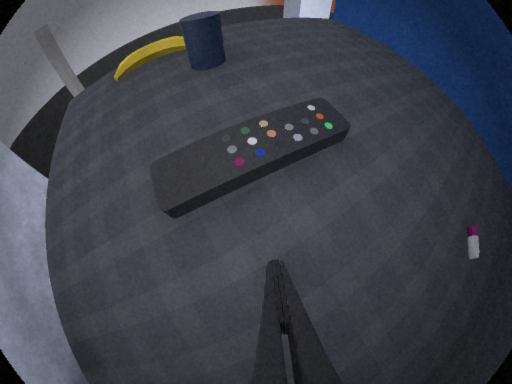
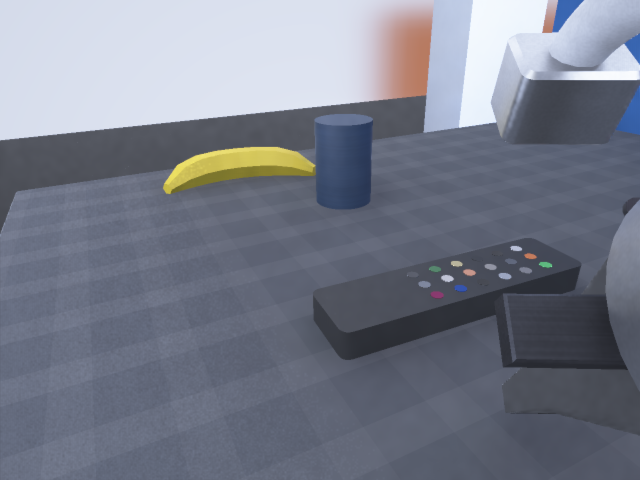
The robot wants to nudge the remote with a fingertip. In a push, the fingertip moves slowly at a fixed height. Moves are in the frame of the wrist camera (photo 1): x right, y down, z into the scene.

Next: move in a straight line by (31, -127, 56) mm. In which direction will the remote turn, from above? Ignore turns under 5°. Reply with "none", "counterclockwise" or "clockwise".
counterclockwise
